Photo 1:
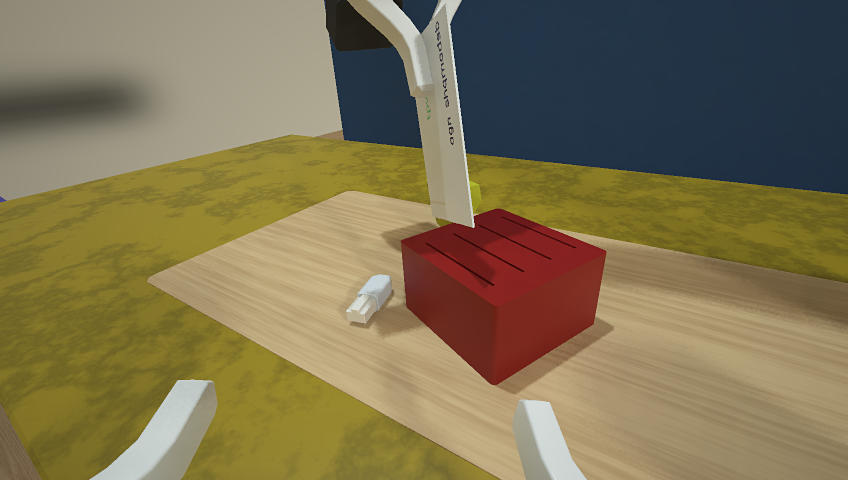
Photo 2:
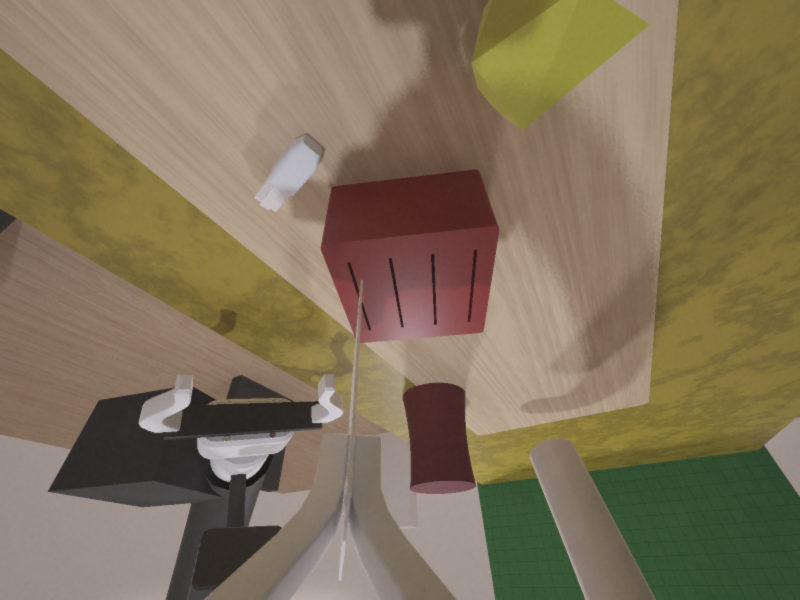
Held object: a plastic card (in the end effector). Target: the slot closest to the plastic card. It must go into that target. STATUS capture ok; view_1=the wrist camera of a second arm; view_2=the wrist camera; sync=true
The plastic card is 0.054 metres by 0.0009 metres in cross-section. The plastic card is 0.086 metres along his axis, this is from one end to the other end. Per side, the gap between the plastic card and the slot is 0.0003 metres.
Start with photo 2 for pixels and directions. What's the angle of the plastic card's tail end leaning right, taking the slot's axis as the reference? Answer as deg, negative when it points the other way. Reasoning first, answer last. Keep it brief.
Tip at (357, 329)
50 mm back along its center line: (351, 422)
If it were straight, that would be at (350, 440)
The difference has a component of 0.1 px left
At about 2.82 px/mm, that's 0.1 / 2.82 = 0.0 mm
Its tail end leans asin(0.0 / 50) = 0° that way
Answer: 0
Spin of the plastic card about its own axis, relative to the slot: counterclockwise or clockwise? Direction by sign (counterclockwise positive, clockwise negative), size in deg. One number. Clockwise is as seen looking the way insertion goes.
-15
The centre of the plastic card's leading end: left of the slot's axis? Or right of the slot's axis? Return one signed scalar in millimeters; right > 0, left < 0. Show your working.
Tip at (357, 329), slot at (360, 300)
Gap along the axis ≈ 20.7 mm
Pushed straight in, it lands at (359, 295)
Its miss has a component of 1.5 px left
Scale that way ≈ 1.97 px/mm
Offset = 1.5 / 1.97 = 0.8 mm
Answer: -0.8
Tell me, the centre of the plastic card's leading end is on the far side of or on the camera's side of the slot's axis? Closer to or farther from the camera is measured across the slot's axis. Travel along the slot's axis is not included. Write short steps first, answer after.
Photo 2: tip at (357, 329), slot at (360, 300)
Photo 1: tip at (450, 221), slot at (456, 261)
Let g be the gap along the axis, d the offset away from photo 2's camera, and s the offset to the right in photo 2
s ≈ -0.8 mm
In photo 2 it looks 13.5 mm out along the axis: 0.77 g + 0.64 d = 13.5
In photo 1 it looks 19.5 mm out along the axis: 0.87 g - 0.45 d + 0.2 s = 19.5
Solving: g = 20.7 mm, d = -3.8 mm
Answer: Camera's side
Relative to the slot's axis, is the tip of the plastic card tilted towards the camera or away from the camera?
Away
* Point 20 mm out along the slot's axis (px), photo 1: (455, 225)
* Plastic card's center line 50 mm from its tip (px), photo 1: (436, 114)
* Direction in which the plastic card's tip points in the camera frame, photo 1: [0.14, 0.97, 0.19]
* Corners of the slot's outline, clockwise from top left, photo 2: (347, 263), (350, 263), (371, 329), (368, 329)
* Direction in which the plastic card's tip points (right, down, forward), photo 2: [-0.06, -0.58, 0.82]
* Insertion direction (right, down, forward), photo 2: [-0.03, -0.78, 0.63]
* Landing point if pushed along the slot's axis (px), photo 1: (451, 258)
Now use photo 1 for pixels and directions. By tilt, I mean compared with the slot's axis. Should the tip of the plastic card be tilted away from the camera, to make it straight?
Yes
